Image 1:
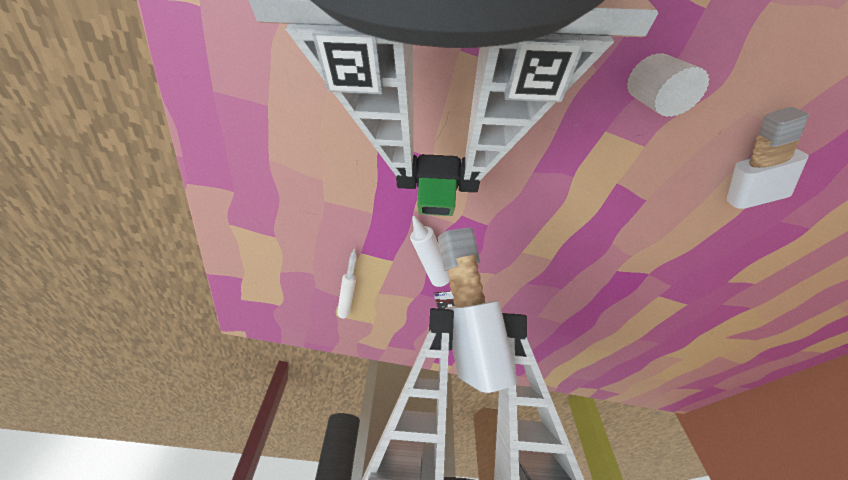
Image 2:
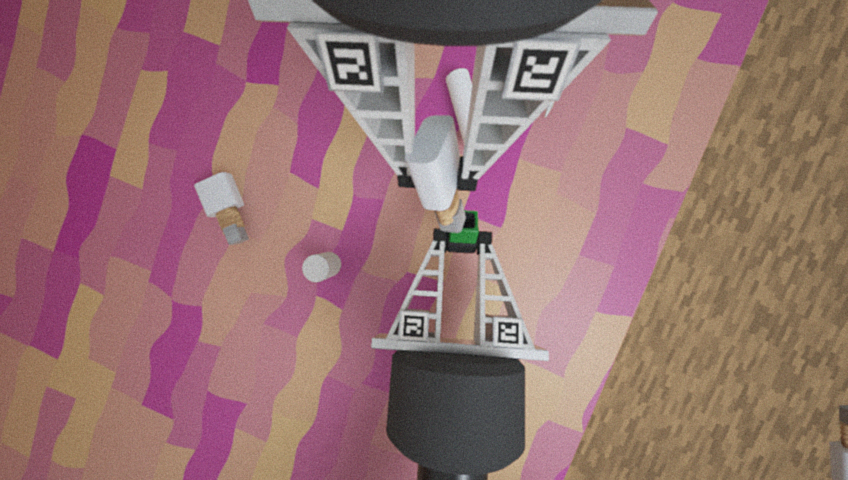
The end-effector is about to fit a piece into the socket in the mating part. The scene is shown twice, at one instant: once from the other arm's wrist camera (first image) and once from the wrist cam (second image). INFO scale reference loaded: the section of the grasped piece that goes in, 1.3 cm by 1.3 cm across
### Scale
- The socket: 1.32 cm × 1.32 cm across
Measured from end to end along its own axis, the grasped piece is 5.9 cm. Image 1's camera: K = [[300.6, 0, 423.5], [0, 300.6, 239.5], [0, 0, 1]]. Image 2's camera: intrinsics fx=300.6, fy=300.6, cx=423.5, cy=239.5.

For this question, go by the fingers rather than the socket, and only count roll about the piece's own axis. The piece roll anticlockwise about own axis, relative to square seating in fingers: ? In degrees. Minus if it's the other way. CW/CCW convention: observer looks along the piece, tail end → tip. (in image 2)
-15

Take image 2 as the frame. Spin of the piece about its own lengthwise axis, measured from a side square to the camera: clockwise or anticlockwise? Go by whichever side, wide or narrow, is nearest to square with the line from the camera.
clockwise

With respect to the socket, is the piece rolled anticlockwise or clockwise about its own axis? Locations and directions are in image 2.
clockwise

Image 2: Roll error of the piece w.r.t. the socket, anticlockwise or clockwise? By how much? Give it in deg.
15° clockwise
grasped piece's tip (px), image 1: (454, 232)
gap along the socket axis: 12 mm
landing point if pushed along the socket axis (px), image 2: (451, 236)

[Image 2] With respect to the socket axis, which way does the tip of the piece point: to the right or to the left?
right
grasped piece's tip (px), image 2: (452, 223)
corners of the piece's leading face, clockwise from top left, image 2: (445, 213), (465, 216), (460, 233), (439, 230)
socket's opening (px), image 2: (464, 220)

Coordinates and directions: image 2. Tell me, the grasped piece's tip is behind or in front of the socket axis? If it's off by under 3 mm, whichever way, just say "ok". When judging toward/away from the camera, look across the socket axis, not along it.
in front

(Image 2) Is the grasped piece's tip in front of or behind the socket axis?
in front
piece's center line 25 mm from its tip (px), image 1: (467, 291)
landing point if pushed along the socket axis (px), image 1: (456, 204)
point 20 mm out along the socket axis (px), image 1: (433, 253)
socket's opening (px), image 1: (435, 211)
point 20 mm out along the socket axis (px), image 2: (468, 198)
